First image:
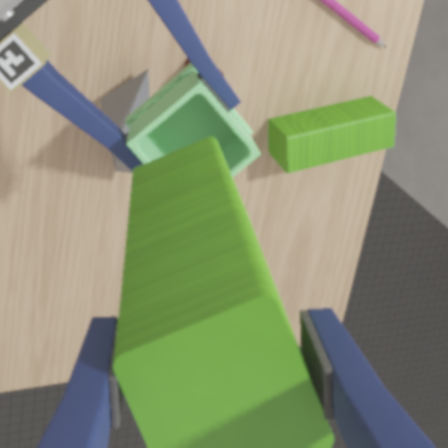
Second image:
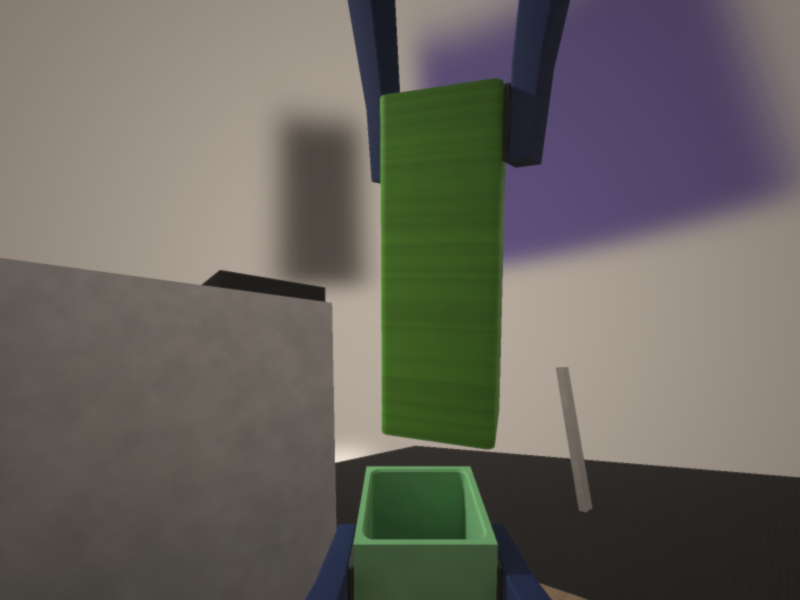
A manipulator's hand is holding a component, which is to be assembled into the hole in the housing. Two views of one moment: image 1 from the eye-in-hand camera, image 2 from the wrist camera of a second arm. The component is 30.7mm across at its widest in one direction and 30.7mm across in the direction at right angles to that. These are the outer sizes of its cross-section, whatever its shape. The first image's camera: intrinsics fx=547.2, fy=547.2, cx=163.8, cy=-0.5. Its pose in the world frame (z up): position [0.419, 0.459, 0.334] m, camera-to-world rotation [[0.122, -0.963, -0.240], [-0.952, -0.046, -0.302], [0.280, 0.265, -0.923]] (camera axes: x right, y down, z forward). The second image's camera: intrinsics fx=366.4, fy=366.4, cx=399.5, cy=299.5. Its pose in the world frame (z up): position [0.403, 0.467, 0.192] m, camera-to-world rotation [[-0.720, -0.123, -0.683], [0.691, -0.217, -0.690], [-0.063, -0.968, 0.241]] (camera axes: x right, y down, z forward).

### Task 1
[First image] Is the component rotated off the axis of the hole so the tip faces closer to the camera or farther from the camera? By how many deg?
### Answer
0 deg
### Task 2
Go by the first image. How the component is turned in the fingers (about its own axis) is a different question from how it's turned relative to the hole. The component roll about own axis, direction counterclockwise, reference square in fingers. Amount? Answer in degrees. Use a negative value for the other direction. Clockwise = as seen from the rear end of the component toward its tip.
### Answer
+20
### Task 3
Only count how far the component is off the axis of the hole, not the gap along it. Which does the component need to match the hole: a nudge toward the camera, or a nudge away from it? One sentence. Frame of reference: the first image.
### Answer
It needs a nudge toward the camera.
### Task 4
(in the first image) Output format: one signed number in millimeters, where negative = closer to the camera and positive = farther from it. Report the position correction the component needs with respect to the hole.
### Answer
-6.5
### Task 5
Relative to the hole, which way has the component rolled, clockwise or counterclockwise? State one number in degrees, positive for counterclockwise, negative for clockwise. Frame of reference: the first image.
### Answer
-18
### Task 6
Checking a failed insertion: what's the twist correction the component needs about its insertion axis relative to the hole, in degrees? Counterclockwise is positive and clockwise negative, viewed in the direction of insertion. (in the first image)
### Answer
18°
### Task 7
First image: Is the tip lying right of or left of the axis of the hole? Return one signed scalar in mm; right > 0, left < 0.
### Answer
-4.6
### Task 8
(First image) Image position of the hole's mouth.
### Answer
(194, 149)
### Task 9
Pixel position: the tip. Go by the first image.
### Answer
(189, 193)
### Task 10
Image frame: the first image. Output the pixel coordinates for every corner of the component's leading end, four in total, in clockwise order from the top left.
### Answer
(129, 169), (214, 134), (248, 216), (165, 251)
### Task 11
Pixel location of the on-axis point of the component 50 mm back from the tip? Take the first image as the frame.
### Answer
(203, 277)
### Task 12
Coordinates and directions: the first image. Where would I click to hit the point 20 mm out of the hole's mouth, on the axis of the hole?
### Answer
(198, 168)
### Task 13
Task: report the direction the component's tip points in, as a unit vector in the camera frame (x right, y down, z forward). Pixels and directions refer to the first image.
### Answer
[-0.02, -0.06, 1.00]
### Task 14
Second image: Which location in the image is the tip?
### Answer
(444, 418)
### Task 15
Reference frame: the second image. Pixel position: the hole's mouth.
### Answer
(421, 499)
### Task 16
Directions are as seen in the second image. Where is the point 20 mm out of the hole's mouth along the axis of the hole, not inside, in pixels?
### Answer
(421, 434)
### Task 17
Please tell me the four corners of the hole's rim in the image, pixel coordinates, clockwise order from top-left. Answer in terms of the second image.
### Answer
(372, 470), (464, 470), (486, 537), (363, 537)
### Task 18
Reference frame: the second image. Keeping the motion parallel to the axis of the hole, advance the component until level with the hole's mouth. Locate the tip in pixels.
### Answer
(444, 492)
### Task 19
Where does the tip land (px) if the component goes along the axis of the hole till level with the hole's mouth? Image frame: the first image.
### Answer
(185, 167)
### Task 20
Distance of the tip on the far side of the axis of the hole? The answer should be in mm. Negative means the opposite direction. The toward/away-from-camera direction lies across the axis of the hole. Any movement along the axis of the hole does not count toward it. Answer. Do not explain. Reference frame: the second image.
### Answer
+4.1
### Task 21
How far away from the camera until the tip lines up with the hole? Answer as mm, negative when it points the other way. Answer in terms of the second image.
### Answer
-4.1
